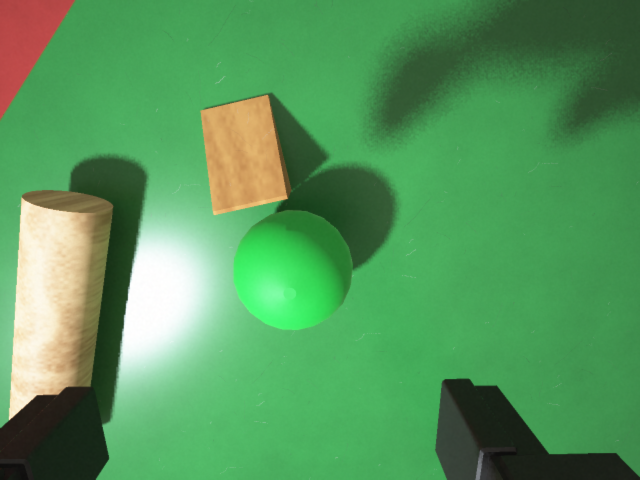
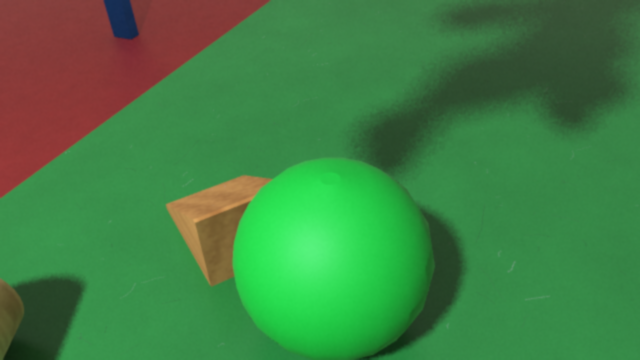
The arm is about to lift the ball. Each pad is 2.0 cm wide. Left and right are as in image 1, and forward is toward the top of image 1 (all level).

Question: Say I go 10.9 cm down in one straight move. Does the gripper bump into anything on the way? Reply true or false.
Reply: false
